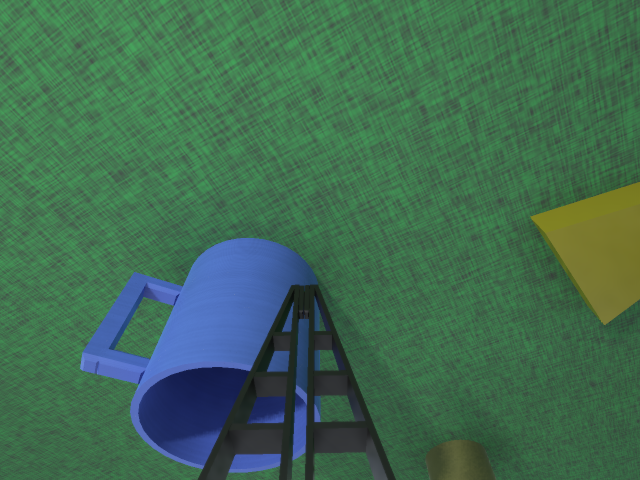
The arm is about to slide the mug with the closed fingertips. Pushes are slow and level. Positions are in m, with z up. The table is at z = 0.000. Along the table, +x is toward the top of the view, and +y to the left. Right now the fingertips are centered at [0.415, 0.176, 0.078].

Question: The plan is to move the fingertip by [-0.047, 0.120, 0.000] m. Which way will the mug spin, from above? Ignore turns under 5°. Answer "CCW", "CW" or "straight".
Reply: CCW

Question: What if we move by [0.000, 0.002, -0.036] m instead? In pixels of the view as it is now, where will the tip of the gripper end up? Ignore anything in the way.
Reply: [301, 240]

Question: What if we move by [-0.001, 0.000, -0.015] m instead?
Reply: [305, 268]

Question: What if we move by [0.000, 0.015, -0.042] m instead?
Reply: [277, 234]

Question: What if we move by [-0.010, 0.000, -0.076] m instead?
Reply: [308, 216]
